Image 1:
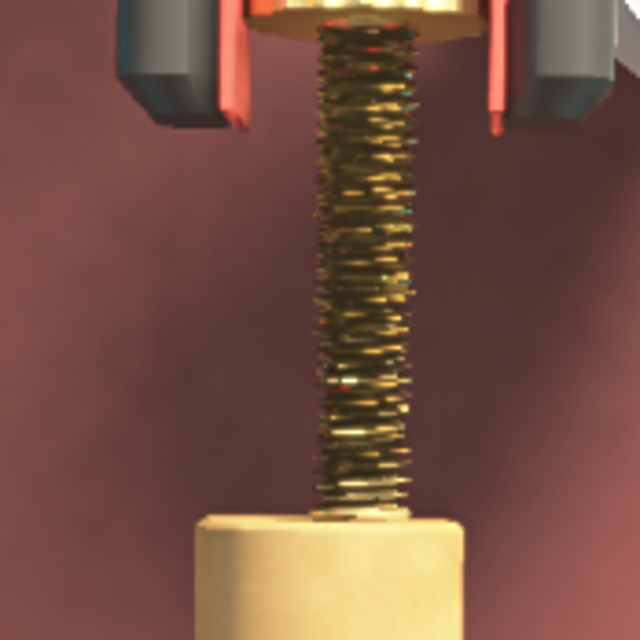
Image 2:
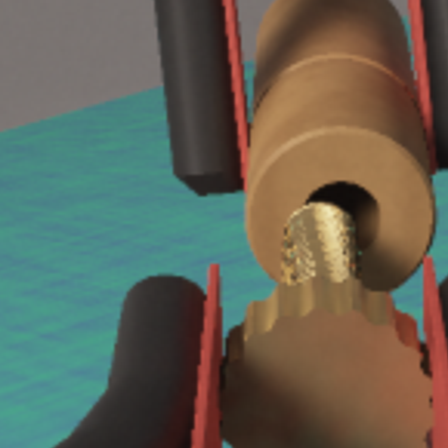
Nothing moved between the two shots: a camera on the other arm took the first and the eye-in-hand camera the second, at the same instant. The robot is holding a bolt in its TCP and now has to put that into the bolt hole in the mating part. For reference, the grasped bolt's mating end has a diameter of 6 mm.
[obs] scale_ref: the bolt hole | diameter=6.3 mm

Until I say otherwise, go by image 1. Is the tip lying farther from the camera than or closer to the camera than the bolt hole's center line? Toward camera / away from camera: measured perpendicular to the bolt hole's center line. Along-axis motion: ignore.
Farther
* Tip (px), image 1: (360,517)
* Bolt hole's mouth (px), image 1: (329,520)
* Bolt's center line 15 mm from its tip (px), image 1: (364,252)
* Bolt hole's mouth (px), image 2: (341,219)
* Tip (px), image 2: (320,236)
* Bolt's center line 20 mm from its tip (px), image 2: (323,331)
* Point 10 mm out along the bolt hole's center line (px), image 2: (343,263)
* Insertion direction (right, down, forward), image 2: [-0.01, -0.34, 0.94]
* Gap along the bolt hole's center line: 0 mm
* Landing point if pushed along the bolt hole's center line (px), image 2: (320,235)
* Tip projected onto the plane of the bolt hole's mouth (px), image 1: (360,520)
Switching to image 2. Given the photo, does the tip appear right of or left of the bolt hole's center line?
Left
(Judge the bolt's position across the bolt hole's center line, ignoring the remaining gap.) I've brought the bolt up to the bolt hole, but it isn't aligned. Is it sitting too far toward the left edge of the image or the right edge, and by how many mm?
The left edge, 2 mm
